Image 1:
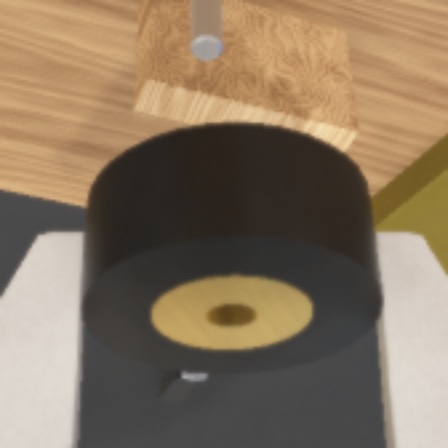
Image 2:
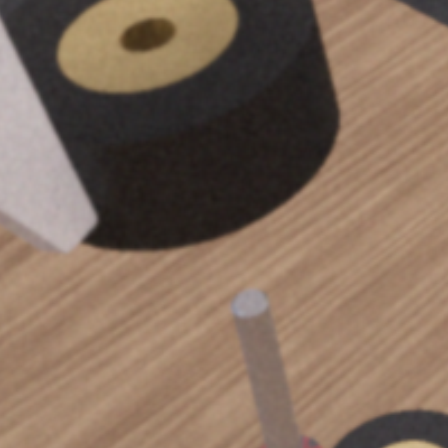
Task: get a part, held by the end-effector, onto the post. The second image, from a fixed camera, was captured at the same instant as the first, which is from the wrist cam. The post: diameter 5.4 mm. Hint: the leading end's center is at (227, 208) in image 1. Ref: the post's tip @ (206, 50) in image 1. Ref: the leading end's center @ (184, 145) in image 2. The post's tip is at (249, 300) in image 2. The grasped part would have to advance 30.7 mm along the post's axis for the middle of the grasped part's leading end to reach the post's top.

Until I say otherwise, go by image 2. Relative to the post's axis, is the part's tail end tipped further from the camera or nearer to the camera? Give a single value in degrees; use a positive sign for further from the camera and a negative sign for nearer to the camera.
2

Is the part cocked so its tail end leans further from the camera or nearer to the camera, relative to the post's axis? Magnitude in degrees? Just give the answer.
2° further
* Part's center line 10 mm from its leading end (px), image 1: (229, 267)
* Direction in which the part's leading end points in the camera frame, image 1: [-0.01, -0.87, 0.49]
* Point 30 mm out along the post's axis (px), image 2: (210, 139)
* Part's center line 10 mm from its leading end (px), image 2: (164, 84)
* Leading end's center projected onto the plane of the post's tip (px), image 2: (226, 310)
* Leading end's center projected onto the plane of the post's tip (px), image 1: (223, 60)

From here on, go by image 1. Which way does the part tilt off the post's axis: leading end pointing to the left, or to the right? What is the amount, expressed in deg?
1° left

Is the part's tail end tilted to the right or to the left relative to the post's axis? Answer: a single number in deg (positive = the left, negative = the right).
-1
